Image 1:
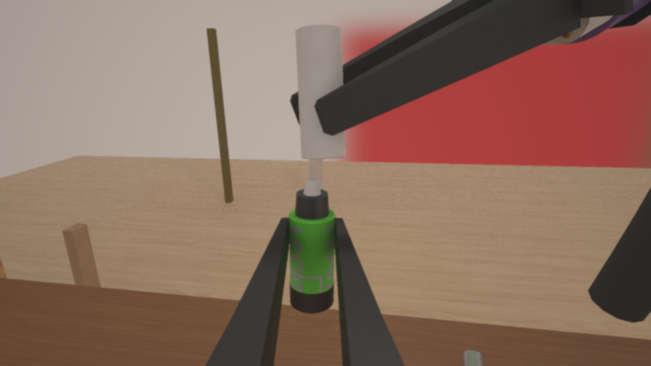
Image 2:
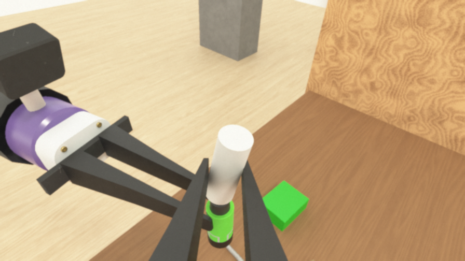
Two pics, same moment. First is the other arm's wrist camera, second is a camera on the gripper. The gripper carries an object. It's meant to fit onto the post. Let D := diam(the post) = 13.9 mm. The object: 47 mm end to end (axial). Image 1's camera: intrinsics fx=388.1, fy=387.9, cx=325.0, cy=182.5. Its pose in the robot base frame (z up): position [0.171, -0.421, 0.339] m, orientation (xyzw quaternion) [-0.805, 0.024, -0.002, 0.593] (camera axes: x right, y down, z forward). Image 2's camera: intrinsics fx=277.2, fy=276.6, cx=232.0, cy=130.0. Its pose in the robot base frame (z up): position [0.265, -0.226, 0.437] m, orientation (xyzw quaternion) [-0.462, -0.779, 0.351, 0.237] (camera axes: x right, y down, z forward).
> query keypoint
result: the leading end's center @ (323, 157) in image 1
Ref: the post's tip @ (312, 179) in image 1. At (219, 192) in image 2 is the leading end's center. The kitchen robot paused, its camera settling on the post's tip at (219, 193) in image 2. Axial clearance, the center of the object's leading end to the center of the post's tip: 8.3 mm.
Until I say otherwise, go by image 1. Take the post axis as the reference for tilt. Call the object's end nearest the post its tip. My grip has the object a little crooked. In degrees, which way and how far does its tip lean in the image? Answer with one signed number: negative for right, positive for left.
-3°
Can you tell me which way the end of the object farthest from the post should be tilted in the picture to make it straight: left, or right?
Right
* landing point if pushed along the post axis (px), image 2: (219, 200)
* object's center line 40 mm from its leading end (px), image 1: (319, 50)
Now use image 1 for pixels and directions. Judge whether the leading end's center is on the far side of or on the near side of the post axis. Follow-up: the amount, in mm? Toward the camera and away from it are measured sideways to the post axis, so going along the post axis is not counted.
far side, 2.4 mm
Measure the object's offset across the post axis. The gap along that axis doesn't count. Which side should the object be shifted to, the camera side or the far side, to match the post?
The camera side, 2.4 mm.
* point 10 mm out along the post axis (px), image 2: (219, 183)
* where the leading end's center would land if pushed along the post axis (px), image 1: (323, 177)
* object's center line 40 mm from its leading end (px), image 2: (233, 147)
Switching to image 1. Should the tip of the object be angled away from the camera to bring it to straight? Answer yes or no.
yes
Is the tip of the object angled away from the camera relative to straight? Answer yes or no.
no
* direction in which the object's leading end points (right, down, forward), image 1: [0.04, 0.99, 0.13]
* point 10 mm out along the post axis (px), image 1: (312, 154)
